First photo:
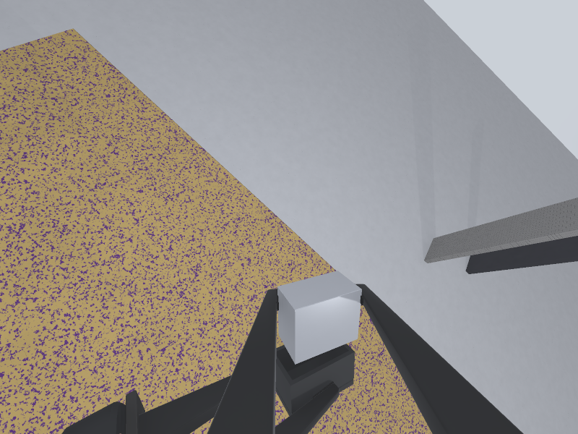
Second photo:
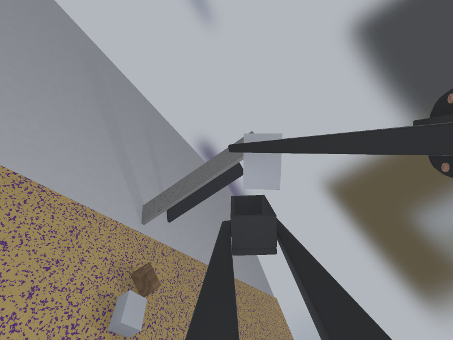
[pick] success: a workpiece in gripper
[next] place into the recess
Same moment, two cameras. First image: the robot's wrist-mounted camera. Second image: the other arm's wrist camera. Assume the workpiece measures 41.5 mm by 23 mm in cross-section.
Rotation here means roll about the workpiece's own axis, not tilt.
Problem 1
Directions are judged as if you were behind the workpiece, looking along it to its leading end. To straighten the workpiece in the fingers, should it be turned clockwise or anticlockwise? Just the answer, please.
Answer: clockwise
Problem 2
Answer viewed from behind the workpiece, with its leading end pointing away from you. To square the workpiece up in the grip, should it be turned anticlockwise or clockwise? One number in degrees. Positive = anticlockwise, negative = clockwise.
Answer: -22
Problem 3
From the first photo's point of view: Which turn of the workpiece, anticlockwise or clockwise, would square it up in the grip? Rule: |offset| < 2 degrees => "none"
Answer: clockwise
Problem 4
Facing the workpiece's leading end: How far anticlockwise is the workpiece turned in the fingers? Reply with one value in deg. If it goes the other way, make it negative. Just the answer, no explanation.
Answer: -22
